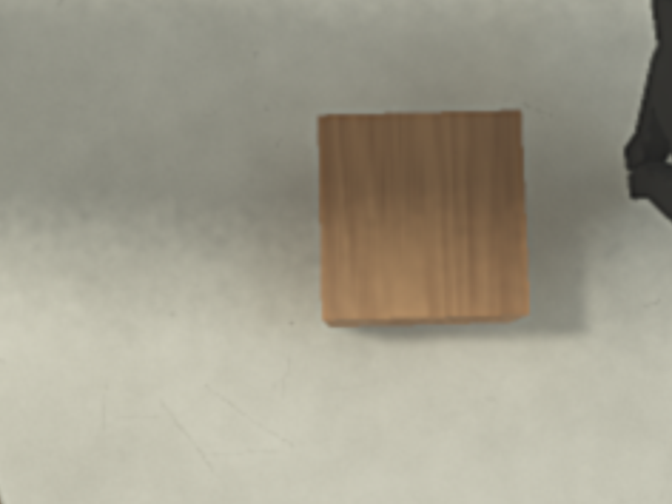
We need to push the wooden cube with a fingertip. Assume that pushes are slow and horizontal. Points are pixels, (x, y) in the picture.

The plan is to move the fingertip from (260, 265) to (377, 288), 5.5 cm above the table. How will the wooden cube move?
It slides, and turns counterclockwise by about 20° (seen from above).
